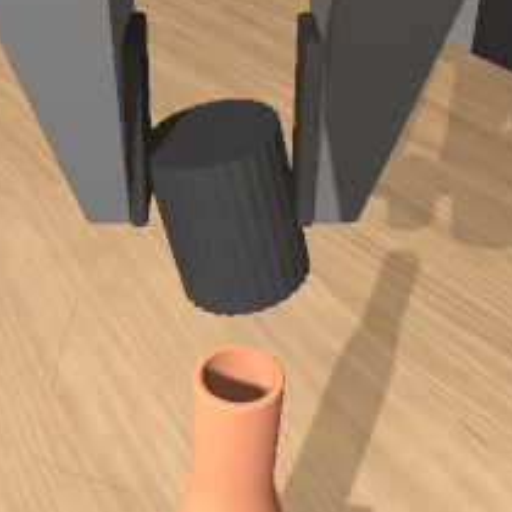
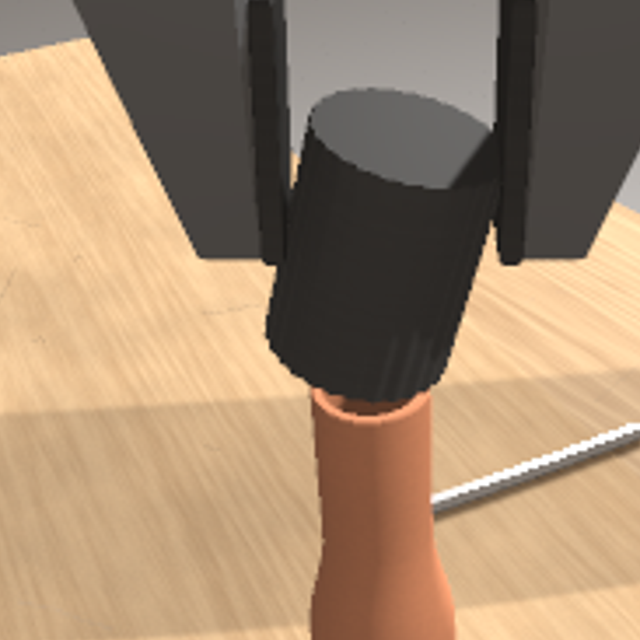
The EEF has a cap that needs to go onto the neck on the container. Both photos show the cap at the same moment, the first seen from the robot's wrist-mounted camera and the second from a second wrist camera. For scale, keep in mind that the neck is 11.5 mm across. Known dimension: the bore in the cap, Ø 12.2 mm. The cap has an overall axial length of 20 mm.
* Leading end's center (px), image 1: [246, 273]
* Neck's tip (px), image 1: [238, 375]
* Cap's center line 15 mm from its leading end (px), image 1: [219, 171]
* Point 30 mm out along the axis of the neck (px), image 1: [250, 170]
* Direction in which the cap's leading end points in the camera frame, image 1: [0.22, 0.87, 0.45]
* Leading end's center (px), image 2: [356, 341]
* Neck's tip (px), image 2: [370, 385]
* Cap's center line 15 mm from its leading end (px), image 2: [395, 192]
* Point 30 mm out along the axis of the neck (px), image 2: [356, 95]
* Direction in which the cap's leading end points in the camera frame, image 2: [-0.22, 0.87, 0.44]
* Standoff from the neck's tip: 10.4 mm
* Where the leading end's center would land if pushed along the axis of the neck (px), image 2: [361, 435]
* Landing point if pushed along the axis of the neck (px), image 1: [242, 335]
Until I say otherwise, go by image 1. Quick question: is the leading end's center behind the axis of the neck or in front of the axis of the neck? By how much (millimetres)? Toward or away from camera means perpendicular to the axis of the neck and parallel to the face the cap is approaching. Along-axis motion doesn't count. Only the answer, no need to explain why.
7.5 mm behind
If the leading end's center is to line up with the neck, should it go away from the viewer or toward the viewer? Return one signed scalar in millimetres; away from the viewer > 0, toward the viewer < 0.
-7.5
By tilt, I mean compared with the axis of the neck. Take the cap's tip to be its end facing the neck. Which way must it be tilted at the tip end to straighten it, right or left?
left
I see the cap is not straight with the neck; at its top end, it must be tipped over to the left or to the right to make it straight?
It must be tipped to the right.
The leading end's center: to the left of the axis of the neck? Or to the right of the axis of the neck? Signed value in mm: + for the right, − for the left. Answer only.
0.2
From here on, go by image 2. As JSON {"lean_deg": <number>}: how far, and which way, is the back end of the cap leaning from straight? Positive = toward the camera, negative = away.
{"lean_deg": 2}
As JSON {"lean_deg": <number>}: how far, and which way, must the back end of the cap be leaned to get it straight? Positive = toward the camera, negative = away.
{"lean_deg": -2}
